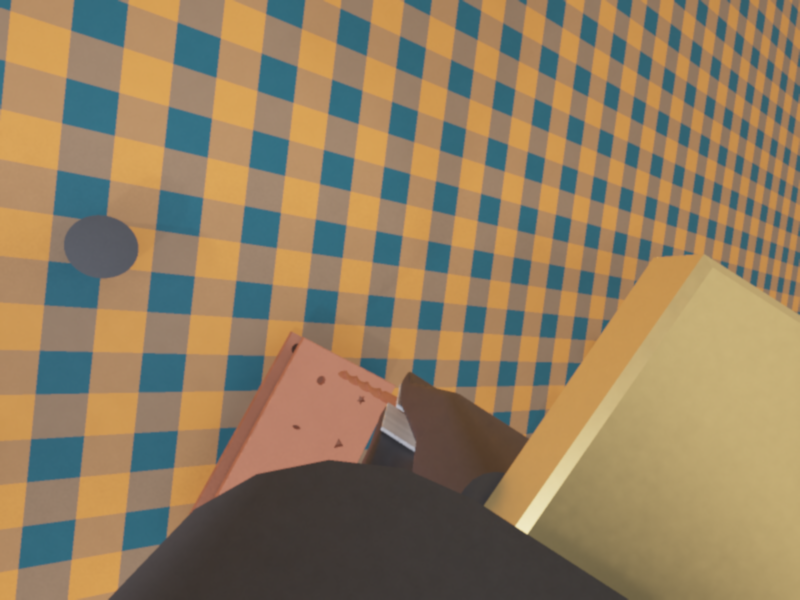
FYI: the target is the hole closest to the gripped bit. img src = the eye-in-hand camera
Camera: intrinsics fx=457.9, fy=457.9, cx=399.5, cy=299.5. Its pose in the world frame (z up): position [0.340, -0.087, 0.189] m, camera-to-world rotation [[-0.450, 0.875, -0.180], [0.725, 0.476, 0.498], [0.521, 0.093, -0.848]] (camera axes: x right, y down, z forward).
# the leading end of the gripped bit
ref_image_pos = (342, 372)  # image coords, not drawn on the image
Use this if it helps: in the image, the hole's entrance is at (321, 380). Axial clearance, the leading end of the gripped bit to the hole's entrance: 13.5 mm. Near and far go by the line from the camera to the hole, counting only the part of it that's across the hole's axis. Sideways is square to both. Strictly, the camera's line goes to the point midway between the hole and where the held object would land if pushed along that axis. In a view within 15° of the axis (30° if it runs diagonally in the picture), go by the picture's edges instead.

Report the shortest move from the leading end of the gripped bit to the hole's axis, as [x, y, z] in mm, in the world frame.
[6.7, 0.4, 0.0]
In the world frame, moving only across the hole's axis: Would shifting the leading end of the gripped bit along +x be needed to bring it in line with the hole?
yes
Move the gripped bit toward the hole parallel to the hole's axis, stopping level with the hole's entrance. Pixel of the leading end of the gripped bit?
(328, 365)
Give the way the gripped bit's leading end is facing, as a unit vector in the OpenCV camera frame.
[-0.52, -0.09, 0.85]
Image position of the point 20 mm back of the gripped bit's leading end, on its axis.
(365, 386)
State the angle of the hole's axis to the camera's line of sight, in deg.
26.5°
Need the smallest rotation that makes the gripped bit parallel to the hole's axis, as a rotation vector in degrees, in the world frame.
[0, 0, 0]
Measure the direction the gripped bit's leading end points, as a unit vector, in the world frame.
[0.00, 0.00, -1.00]
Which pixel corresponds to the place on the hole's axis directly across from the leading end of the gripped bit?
(334, 389)
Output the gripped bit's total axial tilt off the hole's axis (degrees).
0.0°
